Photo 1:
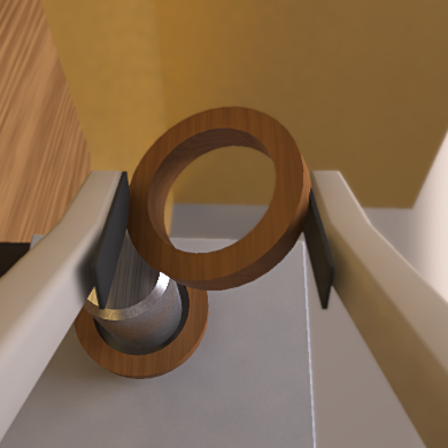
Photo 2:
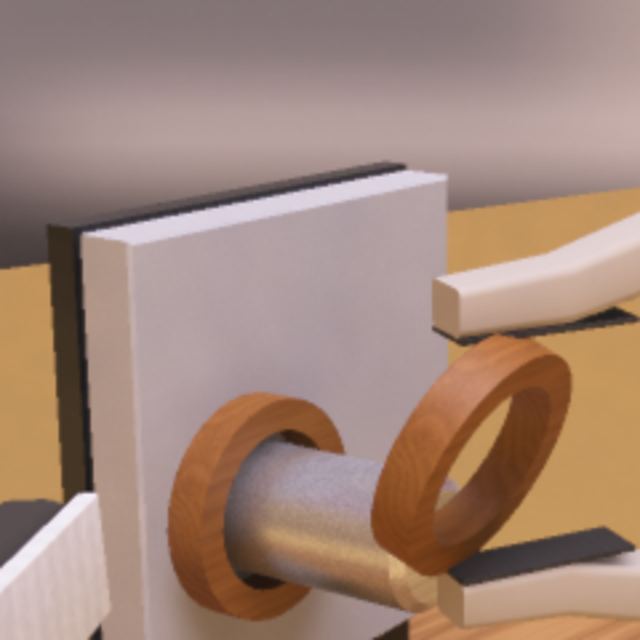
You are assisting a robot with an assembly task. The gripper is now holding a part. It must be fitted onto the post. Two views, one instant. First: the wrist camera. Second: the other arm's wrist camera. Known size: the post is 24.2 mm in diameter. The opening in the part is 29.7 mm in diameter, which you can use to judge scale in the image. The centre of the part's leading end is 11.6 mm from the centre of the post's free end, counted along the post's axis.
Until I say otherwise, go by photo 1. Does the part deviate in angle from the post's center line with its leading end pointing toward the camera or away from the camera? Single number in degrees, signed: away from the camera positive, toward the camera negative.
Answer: -6
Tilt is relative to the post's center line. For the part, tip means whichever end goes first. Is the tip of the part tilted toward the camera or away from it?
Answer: toward
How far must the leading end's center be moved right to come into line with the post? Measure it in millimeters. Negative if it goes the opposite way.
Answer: -26.8
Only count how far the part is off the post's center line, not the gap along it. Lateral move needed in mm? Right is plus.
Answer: -26.8 mm
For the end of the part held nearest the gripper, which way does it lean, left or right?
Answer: left
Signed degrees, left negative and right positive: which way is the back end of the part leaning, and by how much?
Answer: -21°
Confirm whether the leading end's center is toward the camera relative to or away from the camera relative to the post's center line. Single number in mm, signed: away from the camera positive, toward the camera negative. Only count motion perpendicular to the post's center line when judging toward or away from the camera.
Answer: 4.7
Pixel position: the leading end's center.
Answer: [222, 202]
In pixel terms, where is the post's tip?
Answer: [119, 267]
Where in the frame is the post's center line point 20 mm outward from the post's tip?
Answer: [100, 235]
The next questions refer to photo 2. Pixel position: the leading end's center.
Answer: [455, 441]
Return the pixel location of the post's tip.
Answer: [440, 547]
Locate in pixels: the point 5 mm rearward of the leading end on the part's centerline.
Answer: [479, 457]
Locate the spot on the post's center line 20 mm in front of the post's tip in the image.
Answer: [538, 570]
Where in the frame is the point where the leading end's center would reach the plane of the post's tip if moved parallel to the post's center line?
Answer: [396, 430]
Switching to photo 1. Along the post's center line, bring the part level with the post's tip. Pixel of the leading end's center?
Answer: [221, 223]
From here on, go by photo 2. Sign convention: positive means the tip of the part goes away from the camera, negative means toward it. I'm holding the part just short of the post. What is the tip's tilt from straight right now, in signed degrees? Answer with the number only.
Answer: -9
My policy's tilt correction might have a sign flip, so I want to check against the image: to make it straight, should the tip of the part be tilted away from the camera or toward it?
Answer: The tip should be tilted away from the camera.
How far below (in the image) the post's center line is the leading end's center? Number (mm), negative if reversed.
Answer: -17.7
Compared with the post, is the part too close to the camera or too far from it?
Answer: Too close
